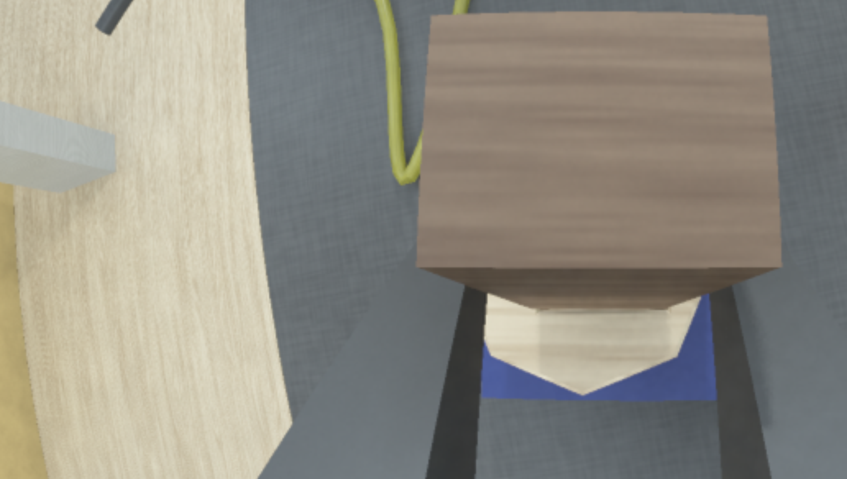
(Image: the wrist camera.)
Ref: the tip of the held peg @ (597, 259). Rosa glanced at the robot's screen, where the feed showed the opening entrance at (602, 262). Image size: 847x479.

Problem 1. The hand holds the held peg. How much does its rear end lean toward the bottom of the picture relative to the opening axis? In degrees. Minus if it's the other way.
-4
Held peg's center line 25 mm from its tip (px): (598, 249)
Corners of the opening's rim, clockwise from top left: (539, 215), (666, 212), (667, 310), (539, 311)
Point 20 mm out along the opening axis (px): (593, 259)
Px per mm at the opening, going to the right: 3.5
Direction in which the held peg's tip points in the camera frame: [0.00, 0.16, 0.99]
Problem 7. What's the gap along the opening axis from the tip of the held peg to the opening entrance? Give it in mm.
Unclear when looking along the axis: about 0 to 13 mm. A look from the side would settle it.
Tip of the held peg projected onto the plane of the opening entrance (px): (602, 261)
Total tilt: 8 degrees
